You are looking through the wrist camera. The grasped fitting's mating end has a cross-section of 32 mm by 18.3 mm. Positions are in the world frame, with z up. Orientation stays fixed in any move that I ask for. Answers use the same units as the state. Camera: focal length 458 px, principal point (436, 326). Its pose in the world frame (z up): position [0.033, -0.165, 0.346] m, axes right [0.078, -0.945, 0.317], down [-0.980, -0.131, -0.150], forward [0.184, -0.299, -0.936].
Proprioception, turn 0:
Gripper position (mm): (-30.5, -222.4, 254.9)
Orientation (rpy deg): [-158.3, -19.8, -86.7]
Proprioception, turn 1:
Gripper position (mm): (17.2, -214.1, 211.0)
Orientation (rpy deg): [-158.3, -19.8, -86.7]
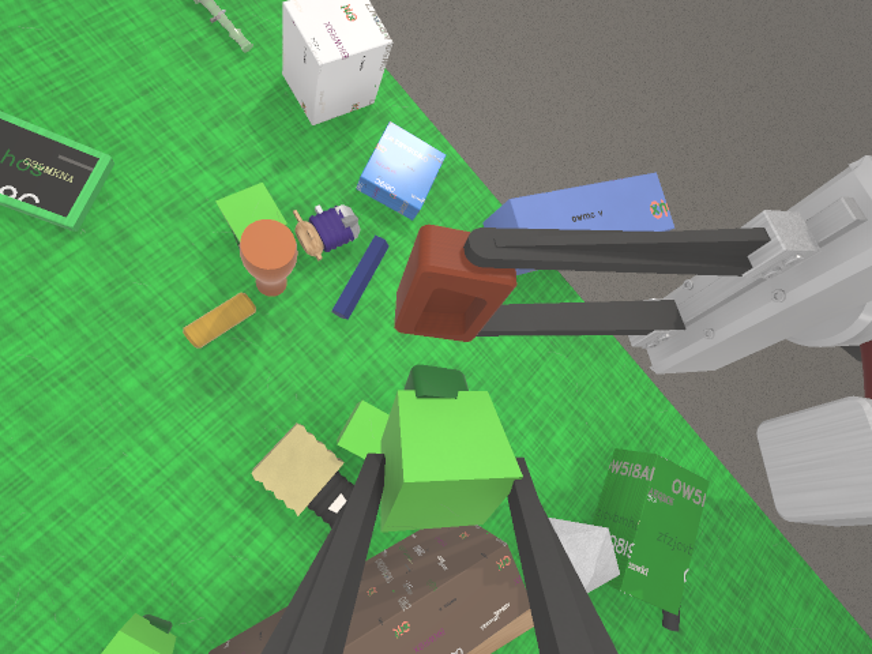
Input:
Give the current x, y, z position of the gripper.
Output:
(17.2, -214.1, 211.0)
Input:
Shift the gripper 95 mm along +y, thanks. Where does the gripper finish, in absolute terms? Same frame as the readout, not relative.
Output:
(17.2, -119.1, 211.0)
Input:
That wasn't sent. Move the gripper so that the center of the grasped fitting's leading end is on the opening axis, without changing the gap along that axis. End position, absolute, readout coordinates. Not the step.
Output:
(19.8, -217.5, 220.4)
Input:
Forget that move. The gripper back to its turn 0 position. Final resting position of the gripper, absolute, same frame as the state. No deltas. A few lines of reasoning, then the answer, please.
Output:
Now at (17.2, -214.1, 211.0)
Move by (-47.7, -8.3, 43.9)
x: 17.2 - 47.7 = -30.5
y: -214.1 - 8.3 = -222.4
z: 211.0 + 43.9 = 254.9
Answer: (-30.5, -222.4, 254.9)
